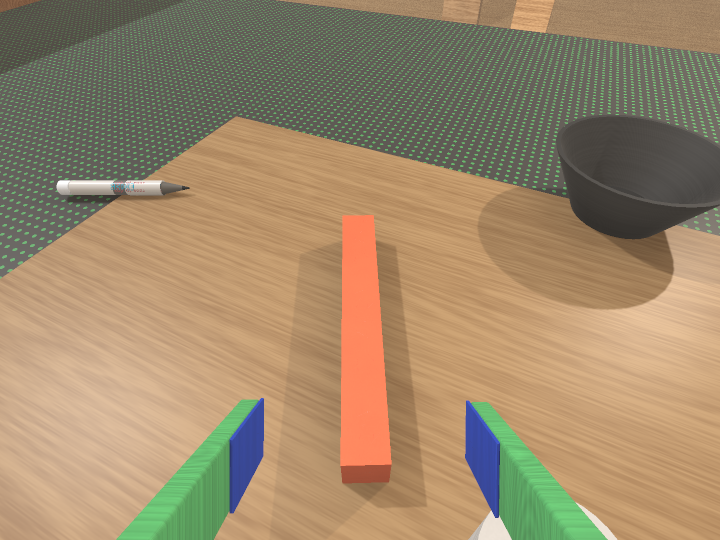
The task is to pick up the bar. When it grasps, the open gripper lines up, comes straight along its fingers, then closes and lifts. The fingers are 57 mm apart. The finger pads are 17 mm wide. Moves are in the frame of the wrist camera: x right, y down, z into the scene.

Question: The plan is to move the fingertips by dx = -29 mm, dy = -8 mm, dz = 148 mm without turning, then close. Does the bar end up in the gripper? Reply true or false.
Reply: false

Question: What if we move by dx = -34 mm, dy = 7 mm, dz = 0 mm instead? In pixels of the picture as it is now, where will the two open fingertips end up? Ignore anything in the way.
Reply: (145, 450) and (346, 453)
